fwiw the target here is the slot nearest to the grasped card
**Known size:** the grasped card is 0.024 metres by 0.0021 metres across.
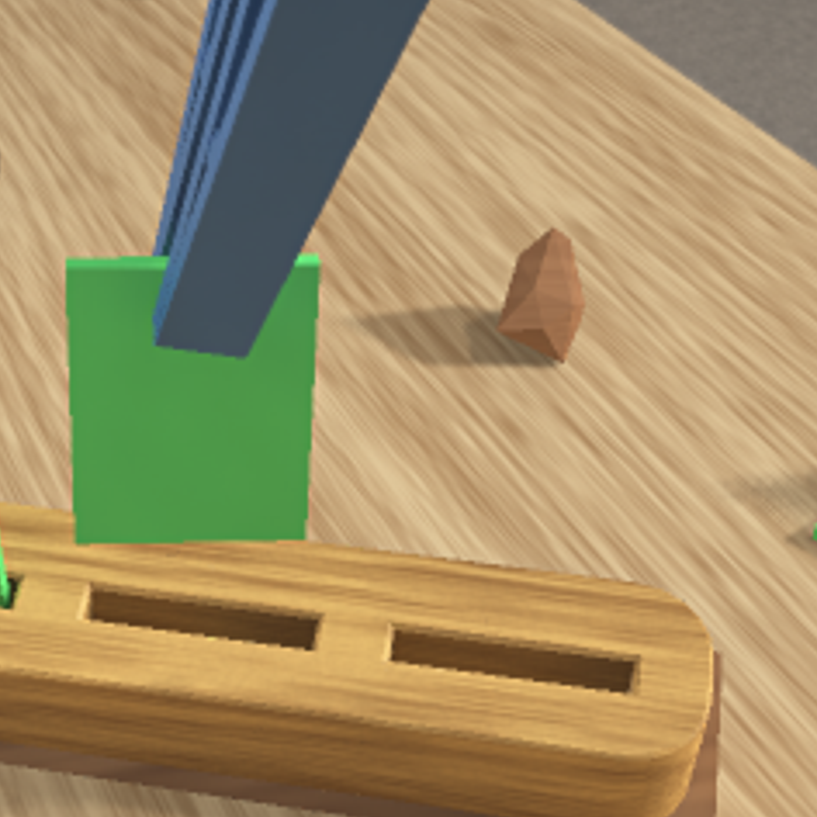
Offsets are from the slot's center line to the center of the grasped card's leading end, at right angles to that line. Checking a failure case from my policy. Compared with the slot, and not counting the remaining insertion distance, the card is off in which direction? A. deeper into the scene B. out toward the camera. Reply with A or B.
B
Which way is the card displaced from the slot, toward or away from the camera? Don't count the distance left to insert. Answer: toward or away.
toward
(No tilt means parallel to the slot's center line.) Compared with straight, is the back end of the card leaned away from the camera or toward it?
Away from the camera
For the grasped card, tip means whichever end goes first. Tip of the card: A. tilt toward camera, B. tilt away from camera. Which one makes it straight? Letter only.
B
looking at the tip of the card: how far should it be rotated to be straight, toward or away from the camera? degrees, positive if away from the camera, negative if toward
+15°
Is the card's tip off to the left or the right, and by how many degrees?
The left, 4°
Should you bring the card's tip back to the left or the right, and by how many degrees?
The right, 4°
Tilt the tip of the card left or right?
Right
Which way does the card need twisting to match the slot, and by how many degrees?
Clockwise, 14°
